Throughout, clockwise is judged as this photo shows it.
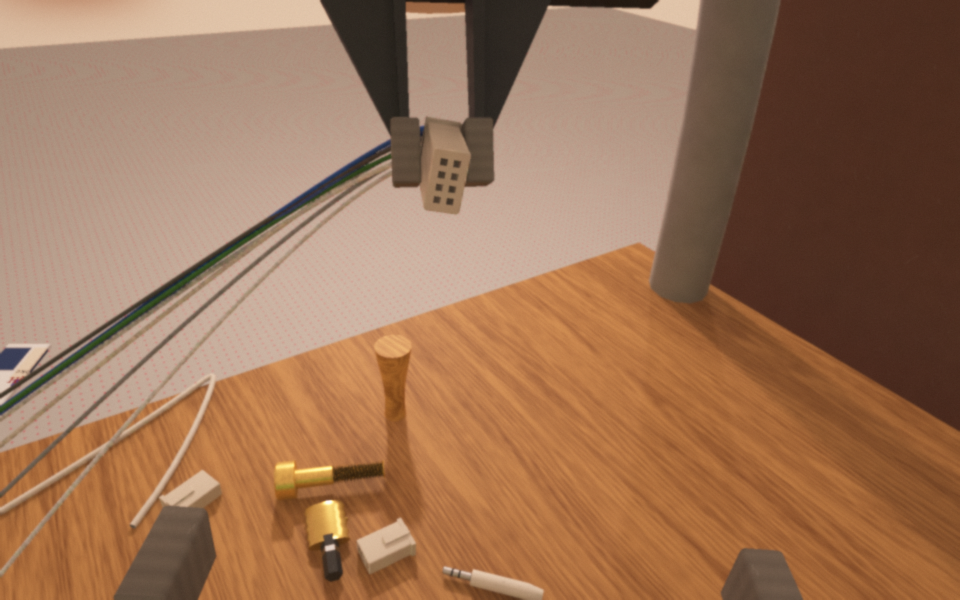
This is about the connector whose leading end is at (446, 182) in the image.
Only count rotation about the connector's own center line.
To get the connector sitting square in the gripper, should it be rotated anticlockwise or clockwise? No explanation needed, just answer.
Anticlockwise
